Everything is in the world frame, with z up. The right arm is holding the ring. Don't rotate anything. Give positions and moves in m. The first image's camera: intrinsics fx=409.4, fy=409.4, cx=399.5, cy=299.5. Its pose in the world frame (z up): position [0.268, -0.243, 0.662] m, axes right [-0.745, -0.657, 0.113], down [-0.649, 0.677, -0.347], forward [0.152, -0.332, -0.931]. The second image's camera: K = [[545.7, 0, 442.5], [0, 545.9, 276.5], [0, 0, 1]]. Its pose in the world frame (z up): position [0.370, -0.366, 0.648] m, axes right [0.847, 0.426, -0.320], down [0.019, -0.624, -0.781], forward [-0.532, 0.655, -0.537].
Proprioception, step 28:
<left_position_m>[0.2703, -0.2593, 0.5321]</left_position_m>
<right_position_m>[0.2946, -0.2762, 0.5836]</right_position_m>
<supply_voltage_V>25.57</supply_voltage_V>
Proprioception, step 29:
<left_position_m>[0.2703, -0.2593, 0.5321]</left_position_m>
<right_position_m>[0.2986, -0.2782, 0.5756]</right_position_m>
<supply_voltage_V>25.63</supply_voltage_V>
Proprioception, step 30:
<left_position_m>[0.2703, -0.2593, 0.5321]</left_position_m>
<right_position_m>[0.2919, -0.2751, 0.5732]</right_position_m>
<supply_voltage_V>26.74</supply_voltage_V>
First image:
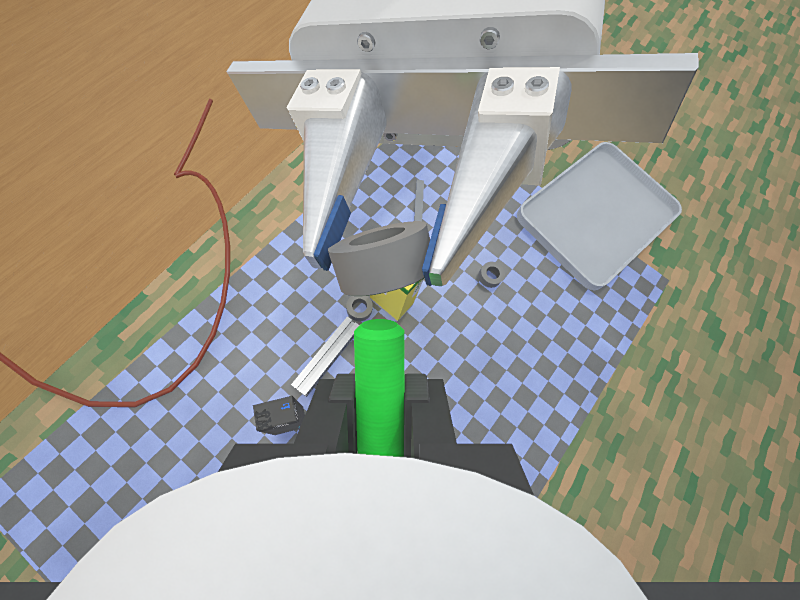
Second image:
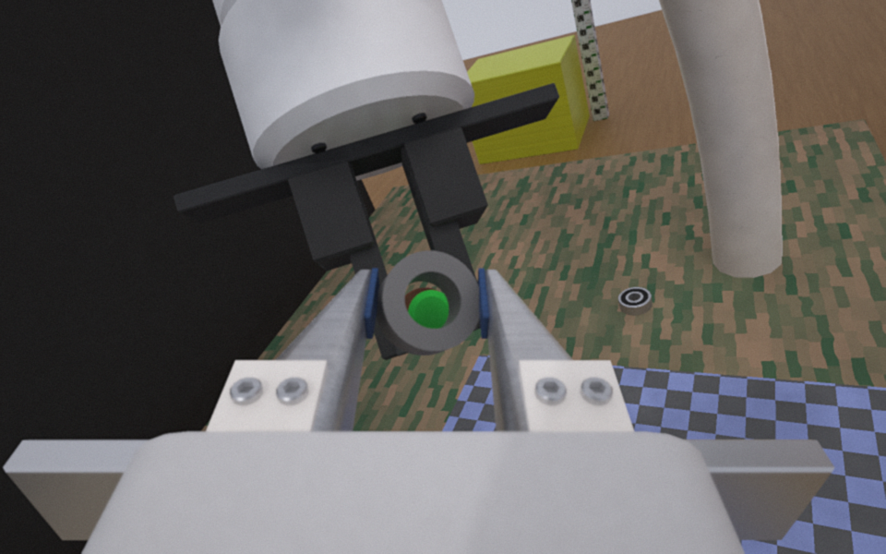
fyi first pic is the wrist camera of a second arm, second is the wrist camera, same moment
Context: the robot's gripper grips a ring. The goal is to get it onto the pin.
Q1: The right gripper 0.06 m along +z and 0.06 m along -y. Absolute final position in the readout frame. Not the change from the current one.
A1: [0.2919, -0.3351, 0.6332]
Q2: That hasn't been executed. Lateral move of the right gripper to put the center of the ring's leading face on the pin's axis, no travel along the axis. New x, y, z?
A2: [0.2945, -0.2744, 0.5712]
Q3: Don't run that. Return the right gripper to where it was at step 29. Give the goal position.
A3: [0.2986, -0.2782, 0.5756]
